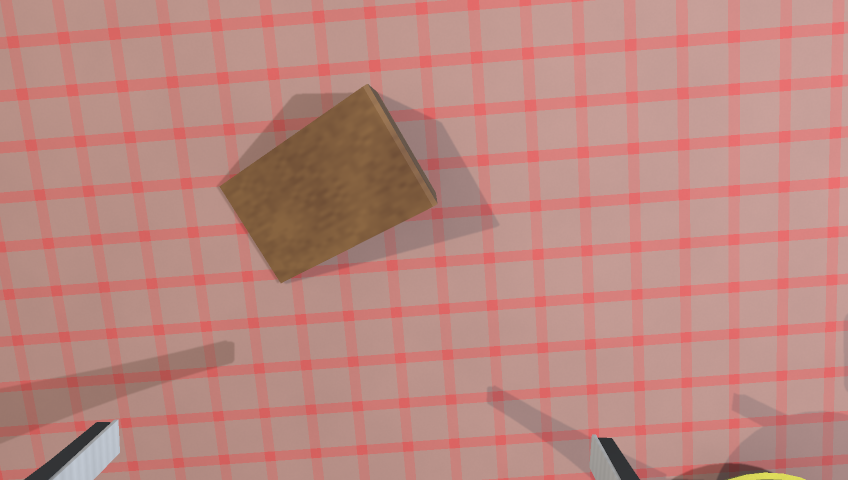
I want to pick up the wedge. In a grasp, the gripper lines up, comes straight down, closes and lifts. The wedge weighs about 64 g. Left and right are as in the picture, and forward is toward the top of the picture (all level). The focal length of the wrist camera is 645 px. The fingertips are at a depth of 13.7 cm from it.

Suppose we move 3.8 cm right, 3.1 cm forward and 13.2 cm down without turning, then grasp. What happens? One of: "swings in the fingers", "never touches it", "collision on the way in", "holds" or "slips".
collision on the way in
